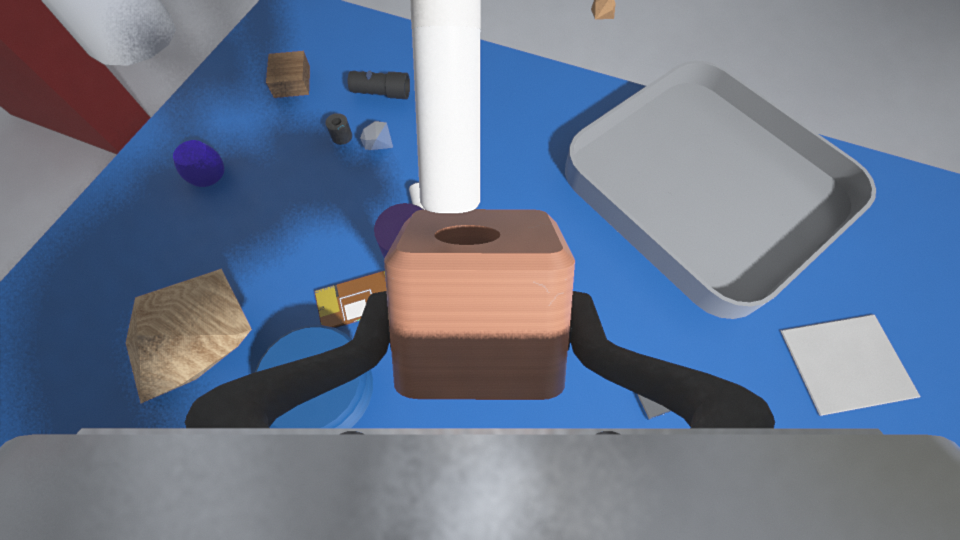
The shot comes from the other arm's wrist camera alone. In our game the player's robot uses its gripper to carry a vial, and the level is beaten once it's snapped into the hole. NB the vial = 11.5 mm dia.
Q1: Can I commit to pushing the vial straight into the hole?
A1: No. Move the vial 3.3 mm right and 1.1 mm to the near side. Then push it straight in.
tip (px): (450, 206)
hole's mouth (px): (467, 234)
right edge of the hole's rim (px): (500, 233)
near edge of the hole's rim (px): (468, 245)
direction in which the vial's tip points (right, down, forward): [0.00, 0.93, 0.37]
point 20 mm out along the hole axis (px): (466, 128)
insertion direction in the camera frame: [0.00, 0.93, 0.37]
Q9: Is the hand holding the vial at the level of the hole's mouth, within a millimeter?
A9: no
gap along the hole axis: 5.4 mm
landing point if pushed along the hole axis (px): (450, 232)
